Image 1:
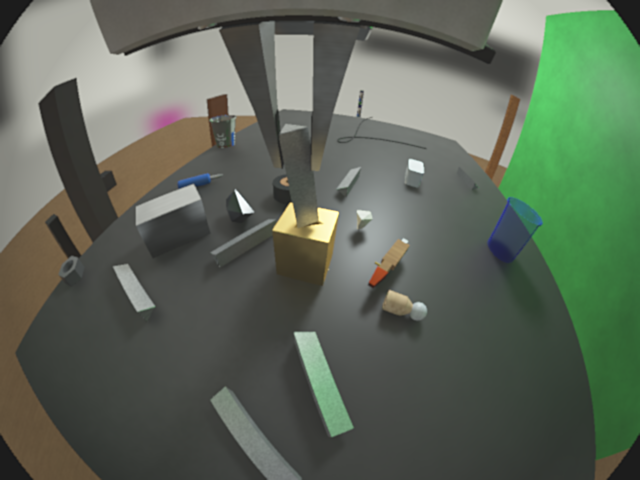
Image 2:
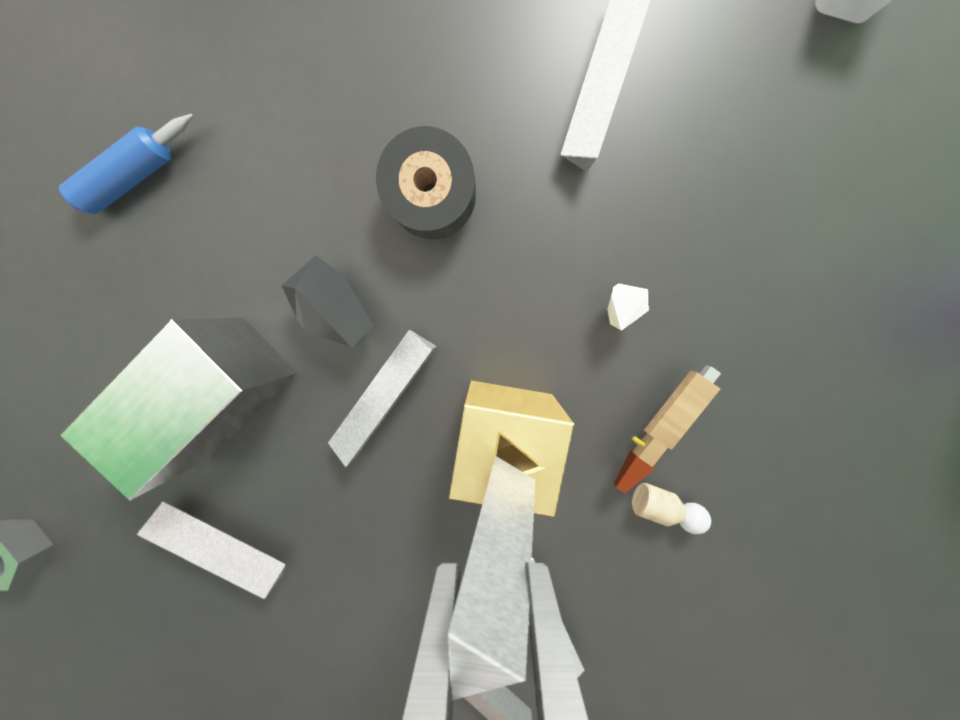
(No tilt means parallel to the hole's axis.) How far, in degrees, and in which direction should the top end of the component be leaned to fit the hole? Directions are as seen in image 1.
9° to the right

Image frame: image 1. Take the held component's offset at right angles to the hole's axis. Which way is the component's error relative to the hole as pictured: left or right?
Left

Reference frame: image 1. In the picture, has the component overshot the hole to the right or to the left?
It has overshot to the left.

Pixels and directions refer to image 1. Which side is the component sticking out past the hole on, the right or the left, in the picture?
left

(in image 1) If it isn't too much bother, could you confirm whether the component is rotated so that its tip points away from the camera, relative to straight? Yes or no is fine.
Yes

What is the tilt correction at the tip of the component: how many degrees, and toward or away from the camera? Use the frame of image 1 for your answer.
5° toward the camera

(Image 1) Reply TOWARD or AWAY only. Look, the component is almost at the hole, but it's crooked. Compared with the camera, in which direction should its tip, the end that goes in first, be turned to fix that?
TOWARD

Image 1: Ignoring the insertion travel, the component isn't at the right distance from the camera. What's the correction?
Move it farther from the camera.

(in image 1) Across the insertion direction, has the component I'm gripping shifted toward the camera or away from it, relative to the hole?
It has shifted toward the camera.

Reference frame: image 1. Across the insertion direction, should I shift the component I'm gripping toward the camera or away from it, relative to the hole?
I should shift it away from the camera.

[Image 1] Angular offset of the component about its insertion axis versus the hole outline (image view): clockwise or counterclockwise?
counterclockwise
